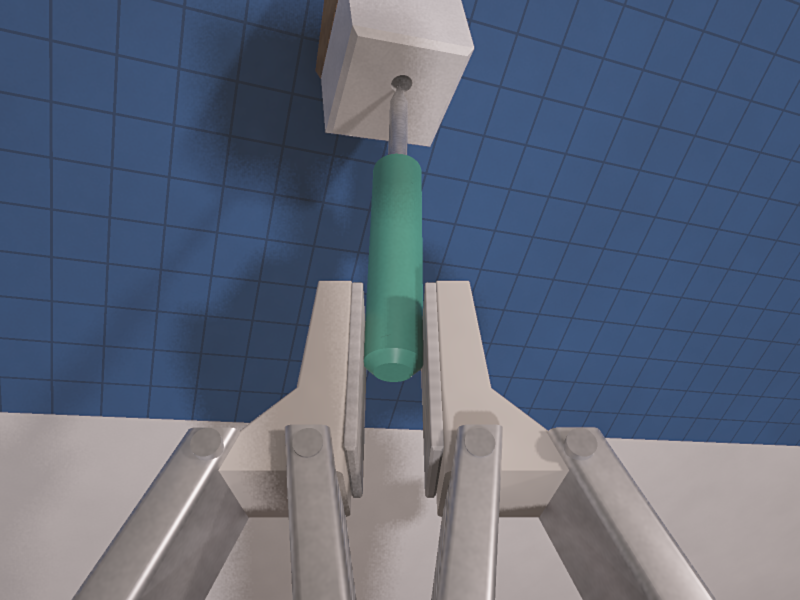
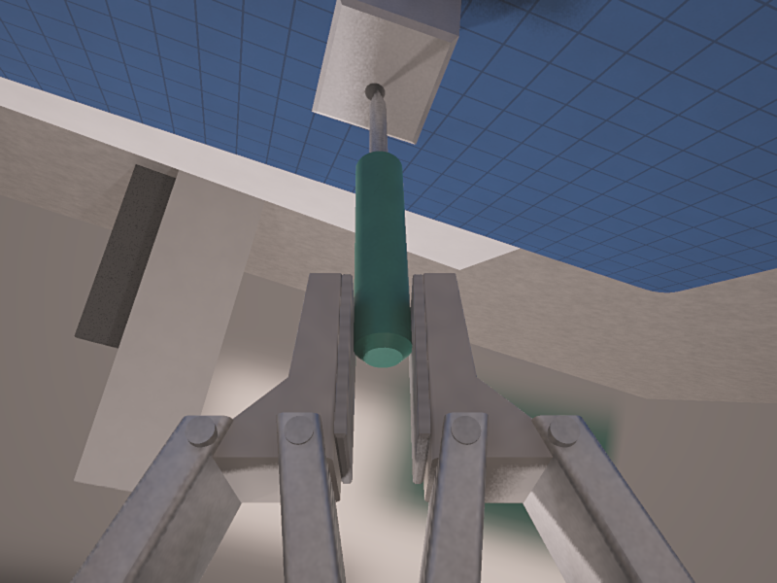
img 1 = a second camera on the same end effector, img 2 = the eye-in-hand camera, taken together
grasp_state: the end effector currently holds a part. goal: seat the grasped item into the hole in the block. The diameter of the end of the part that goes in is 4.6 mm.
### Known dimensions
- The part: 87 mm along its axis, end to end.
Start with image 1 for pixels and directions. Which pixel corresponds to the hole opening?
[401, 83]

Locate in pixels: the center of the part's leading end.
[399, 86]

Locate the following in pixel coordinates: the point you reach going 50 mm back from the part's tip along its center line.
[396, 226]

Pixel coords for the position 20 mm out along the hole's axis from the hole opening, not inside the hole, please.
[411, 137]

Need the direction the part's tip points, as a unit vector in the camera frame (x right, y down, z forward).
[0.02, -0.83, 0.56]

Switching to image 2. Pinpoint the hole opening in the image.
[375, 92]

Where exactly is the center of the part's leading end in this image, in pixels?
[377, 90]

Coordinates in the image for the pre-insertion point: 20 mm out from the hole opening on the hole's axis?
[365, 133]

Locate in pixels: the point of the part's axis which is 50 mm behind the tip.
[380, 220]

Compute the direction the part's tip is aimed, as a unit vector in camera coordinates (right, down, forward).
[-0.02, -0.80, 0.60]

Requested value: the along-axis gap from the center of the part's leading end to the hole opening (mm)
0.2 mm

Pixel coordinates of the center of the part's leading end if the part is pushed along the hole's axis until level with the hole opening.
[377, 90]

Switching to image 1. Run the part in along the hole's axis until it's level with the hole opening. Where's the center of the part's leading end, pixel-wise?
[399, 86]

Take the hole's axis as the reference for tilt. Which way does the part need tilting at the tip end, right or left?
Left

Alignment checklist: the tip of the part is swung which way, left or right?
right

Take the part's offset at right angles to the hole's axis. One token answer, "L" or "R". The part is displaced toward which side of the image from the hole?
L

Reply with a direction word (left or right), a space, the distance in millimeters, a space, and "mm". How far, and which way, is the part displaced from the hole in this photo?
left 0.8 mm

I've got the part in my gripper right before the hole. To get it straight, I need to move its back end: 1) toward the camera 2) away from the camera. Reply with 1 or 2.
2

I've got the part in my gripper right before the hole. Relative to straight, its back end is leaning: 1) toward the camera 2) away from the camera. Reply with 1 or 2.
1
